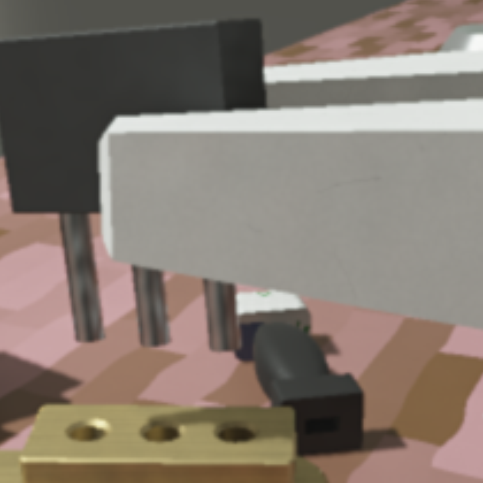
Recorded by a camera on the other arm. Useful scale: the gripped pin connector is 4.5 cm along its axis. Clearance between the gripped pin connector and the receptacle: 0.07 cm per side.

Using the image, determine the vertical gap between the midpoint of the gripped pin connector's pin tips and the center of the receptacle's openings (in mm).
16.4 mm
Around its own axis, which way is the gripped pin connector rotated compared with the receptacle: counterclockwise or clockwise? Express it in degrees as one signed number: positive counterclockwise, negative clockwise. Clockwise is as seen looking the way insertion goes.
-23.7
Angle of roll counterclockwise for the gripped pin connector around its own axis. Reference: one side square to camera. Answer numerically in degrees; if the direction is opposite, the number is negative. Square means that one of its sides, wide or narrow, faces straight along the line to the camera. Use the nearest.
-32.5
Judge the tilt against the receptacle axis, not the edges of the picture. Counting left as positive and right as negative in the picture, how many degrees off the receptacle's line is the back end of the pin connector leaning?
3.2°
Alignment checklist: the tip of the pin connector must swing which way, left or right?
left
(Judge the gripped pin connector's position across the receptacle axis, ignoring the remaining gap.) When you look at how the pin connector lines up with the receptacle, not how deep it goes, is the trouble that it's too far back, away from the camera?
No
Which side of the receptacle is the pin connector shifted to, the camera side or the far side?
The camera side, 2.1 mm.
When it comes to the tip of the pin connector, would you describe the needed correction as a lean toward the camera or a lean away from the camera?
Away
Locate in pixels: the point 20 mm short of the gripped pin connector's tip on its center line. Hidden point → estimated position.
x=141, y=212
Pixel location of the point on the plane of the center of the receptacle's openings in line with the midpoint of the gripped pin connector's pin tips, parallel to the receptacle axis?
x=160, y=437
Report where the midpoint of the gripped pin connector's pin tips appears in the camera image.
x=155, y=343
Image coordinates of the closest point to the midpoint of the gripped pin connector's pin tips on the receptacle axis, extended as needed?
x=157, y=337
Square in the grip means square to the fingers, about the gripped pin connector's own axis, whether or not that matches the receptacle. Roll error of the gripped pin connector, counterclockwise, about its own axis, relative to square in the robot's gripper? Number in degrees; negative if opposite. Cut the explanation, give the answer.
-23.5
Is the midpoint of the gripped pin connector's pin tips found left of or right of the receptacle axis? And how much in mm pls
left, 0.3 mm
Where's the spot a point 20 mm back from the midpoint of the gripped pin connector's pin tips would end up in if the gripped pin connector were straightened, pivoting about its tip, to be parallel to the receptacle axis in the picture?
x=149, y=216
